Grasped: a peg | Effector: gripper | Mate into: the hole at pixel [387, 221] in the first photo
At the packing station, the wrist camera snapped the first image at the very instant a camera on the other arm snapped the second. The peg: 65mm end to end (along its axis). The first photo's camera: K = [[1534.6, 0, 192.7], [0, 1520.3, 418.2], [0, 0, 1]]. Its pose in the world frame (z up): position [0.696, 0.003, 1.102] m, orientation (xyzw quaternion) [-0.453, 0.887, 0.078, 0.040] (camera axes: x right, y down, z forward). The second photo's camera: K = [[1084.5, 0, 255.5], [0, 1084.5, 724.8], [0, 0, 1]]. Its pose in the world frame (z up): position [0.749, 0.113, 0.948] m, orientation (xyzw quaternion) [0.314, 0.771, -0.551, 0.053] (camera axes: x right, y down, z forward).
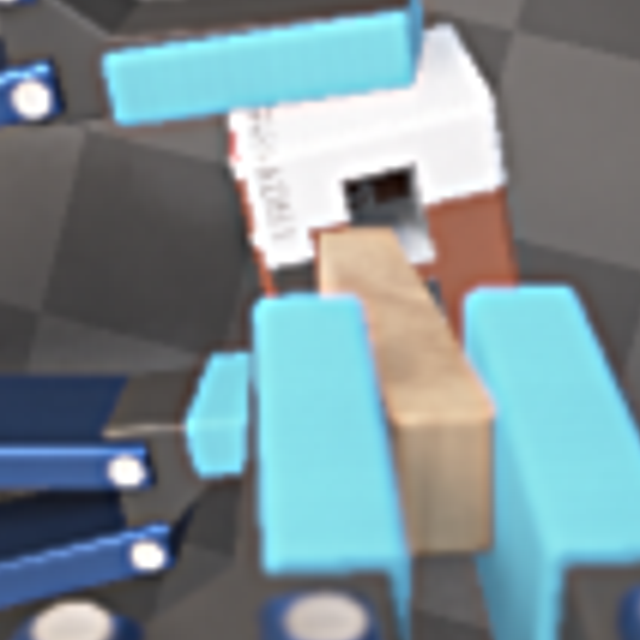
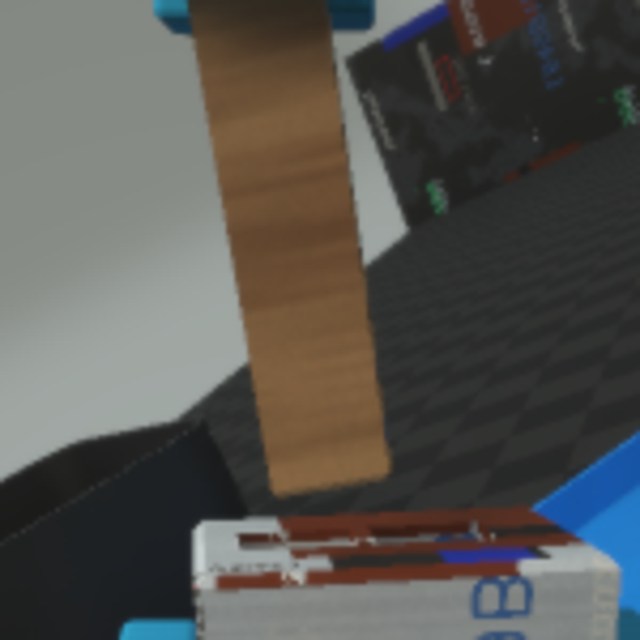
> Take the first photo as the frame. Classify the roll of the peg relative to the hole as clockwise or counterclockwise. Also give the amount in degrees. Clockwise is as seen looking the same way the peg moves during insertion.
clockwise, 11 deg

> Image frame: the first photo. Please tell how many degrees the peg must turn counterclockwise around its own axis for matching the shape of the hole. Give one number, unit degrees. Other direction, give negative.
11

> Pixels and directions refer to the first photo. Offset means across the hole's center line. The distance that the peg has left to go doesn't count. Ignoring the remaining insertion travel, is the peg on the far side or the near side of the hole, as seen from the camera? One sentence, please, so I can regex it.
It is on the far side.

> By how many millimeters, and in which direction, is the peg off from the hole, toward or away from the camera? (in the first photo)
3.5 mm away from the camera

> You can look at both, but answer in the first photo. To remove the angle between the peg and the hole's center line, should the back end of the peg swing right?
no

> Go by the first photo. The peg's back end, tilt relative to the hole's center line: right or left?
right

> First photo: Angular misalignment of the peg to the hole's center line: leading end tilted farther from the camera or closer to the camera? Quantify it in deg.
farther, 8 deg

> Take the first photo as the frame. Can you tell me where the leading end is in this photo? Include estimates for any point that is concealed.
[355, 280]

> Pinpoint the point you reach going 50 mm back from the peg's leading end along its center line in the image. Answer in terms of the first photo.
[416, 423]

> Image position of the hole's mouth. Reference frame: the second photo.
[297, 539]

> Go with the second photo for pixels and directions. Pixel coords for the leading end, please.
[334, 484]

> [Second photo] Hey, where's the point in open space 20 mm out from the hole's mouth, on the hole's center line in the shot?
[292, 352]

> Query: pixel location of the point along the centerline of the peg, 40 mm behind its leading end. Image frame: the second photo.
[268, 61]

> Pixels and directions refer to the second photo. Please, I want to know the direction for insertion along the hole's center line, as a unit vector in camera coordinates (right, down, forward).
[0.04, 0.93, 0.37]

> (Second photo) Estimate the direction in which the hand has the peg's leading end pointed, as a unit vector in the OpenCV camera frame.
[0.18, 0.93, 0.32]

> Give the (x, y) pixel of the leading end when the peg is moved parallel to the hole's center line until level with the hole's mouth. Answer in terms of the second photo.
[335, 547]

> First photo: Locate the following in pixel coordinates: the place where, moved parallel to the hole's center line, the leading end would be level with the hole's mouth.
[350, 258]

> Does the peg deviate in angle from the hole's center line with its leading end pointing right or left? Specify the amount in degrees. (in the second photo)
right, 8 deg

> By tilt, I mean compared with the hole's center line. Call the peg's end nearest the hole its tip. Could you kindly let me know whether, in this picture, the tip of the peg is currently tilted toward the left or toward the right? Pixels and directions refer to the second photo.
The tip is tilted toward the right.
